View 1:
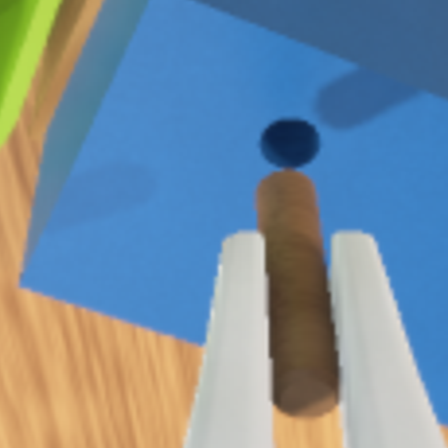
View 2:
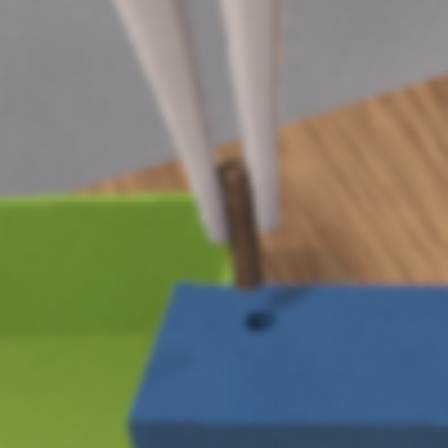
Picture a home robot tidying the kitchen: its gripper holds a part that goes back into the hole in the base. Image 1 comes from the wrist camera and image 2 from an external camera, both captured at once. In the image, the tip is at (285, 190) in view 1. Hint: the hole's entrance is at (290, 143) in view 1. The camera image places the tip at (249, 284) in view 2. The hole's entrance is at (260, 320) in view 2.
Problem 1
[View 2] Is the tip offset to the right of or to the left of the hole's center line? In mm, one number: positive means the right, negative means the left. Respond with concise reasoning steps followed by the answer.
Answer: Tip at (249, 284), hole at (260, 320)
Gap along the axis ≈ 8.5 mm
Pushed straight in, it lands at (256, 320)
Its miss has a component of 4.5 px to the left
Scale that way ≈ 5.43 px/mm
Offset = 4.5 / 5.43 = 0.8 mm
Answer: -0.8

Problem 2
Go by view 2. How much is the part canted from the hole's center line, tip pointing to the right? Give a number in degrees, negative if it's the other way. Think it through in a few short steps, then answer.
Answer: Tip at (249, 284)
20 mm back along its center line: (237, 199)
If it were straight, that would be at (234, 199)
The difference has a component of 3.6 px to the right
At about 5.57 px/mm, that's 3.6 / 5.57 = 0.6 mm
Its rear end leans asin(0.6 / 20) = 2° that way, so its tip points to the left
Answer: -2

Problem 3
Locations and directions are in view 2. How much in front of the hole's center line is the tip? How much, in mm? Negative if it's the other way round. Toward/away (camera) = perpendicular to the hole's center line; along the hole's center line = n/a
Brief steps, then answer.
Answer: View 2: tip at (249, 284), hole at (260, 320)
View 1: tip at (285, 190), hole at (290, 143)
Let g be the gap along the axis, d the offset away from view 2's camera, and s the offset to the right in view 2
s ≈ -0.8 mm
In view 2 it looks 6.9 mm out along the axis: 0.78 g + 0.62 d = 6.9
In view 1 it looks 4.4 mm out along the axis: 0.56 g - 0.82 d + 0.14 s = 4.4
Solving: g = 8.6 mm, d = 0.3 mm
Answer: -0.3

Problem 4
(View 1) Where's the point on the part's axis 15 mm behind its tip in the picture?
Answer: (296, 293)

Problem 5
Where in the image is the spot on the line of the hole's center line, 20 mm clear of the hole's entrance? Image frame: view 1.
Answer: (298, 270)

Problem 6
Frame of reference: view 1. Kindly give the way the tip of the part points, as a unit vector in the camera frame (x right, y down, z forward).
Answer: [-0.04, -0.62, 0.78]

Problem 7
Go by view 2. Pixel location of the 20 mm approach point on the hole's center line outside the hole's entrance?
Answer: (245, 236)

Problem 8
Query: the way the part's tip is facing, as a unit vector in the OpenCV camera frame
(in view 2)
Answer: [0.01, 0.83, 0.56]

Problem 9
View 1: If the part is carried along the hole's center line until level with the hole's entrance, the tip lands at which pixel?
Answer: (282, 139)
